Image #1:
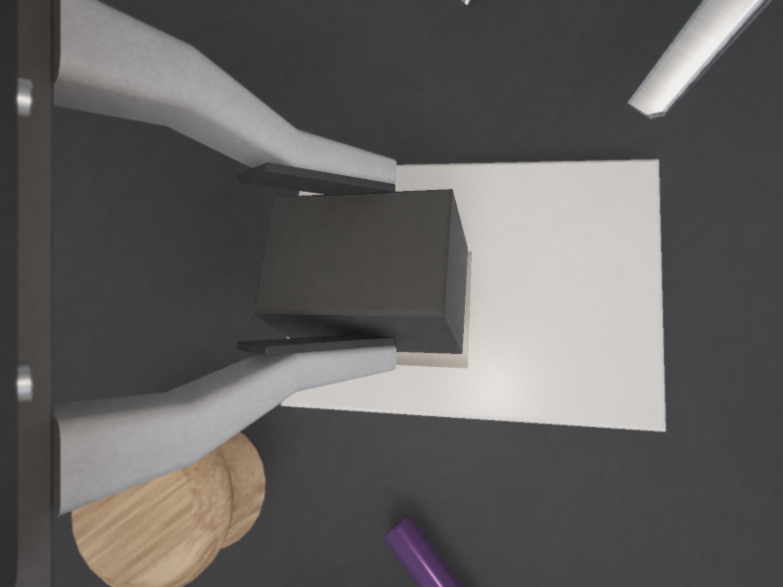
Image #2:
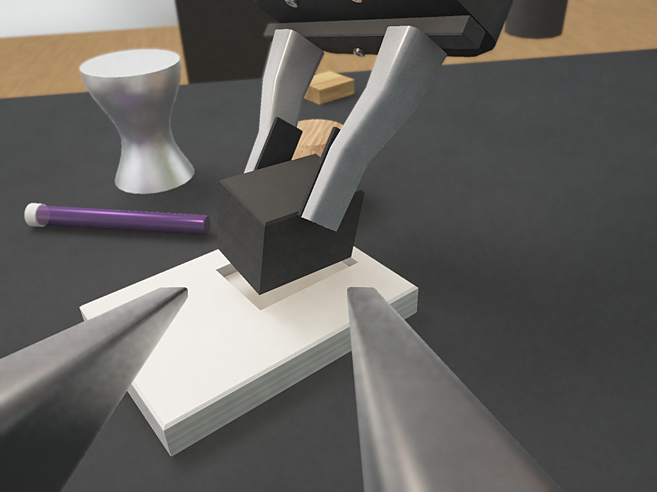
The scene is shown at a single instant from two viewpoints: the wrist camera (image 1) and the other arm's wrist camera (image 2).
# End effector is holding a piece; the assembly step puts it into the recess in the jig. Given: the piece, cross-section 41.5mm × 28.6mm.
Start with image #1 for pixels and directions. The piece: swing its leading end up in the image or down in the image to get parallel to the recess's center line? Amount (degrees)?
11° up
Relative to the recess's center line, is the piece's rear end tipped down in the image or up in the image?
up
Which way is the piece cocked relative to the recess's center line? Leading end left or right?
right
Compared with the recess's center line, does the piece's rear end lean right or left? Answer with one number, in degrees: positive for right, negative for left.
-3
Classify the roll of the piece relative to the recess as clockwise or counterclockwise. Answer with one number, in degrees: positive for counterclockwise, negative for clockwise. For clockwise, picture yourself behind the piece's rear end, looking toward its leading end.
0
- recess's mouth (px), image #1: (388, 306)
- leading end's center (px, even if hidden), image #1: (387, 299)
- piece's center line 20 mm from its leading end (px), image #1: (366, 270)
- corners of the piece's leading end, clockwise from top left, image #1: (324, 254), (465, 252), (459, 351), (310, 346)
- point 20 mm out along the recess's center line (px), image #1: (372, 293)
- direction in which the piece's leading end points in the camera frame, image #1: [0.24, 0.35, 0.91]
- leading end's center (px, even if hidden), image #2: (285, 254)
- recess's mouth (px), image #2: (287, 266)
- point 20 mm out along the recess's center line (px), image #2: (283, 221)
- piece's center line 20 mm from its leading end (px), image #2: (289, 211)
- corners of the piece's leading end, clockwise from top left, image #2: (220, 250), (306, 220), (347, 258), (259, 294)
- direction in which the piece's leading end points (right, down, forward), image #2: [-0.13, 0.77, 0.63]
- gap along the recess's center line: 6.3 mm
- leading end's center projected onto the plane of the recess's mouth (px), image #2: (286, 267)
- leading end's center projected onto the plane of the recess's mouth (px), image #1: (391, 303)
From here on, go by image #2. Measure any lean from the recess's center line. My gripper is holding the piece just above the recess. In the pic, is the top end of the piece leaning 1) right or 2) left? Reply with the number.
1
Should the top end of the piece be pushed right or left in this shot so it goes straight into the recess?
Left.
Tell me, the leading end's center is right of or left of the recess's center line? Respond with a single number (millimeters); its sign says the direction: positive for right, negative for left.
-0.4
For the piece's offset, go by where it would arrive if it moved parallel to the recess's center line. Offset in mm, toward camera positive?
1.2 mm
